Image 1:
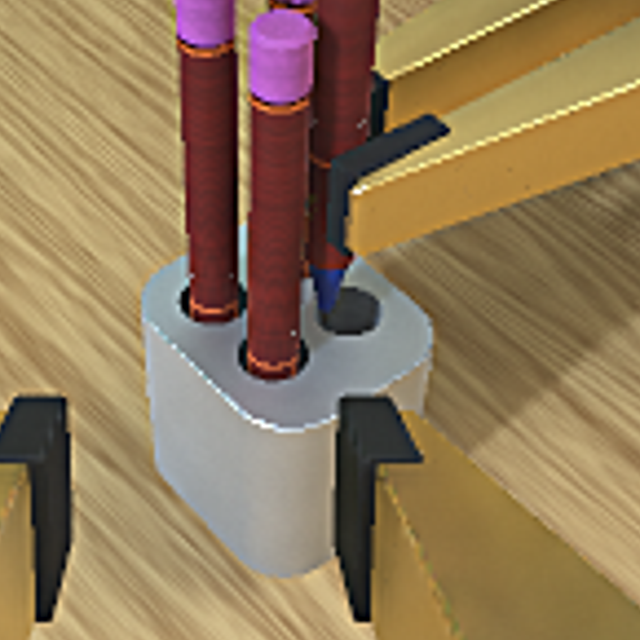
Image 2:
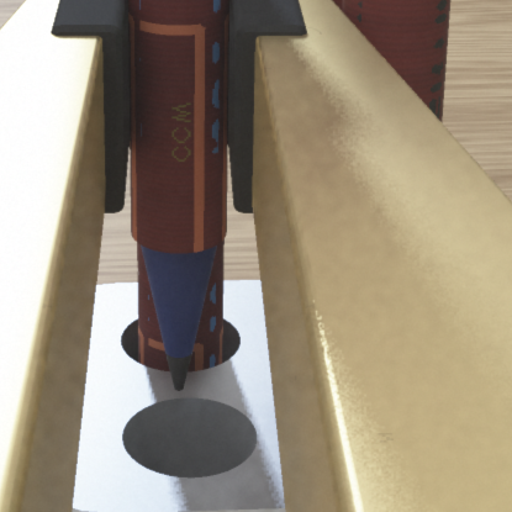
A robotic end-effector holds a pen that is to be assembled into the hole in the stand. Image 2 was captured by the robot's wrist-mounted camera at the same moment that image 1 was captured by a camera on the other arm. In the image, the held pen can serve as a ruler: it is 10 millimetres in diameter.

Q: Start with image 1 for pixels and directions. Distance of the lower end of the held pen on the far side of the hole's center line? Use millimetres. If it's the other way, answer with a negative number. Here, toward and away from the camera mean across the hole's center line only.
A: -5

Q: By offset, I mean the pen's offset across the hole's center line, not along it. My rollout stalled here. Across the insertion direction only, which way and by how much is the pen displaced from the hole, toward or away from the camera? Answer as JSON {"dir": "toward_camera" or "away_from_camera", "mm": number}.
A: {"dir": "toward_camera", "mm": 5}

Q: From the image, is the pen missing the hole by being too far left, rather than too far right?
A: Yes

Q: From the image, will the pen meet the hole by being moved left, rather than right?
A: No
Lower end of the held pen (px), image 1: (324, 323)
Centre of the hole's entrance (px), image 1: (347, 311)
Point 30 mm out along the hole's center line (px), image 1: (358, 193)
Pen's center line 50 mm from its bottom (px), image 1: (339, 111)
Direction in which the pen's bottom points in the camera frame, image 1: [0.03, 0.60, 0.80]
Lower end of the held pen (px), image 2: (178, 388)
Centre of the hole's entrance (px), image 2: (189, 436)
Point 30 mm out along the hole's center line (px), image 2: (190, 172)
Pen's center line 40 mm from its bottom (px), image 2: (178, 39)
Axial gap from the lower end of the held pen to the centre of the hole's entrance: 1 mm
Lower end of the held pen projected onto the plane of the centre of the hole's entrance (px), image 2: (178, 399)
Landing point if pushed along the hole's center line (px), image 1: (324, 328)

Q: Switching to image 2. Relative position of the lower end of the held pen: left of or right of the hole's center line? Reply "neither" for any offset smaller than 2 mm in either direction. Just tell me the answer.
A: neither

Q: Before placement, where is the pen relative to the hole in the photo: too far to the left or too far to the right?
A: It's too far to the left.
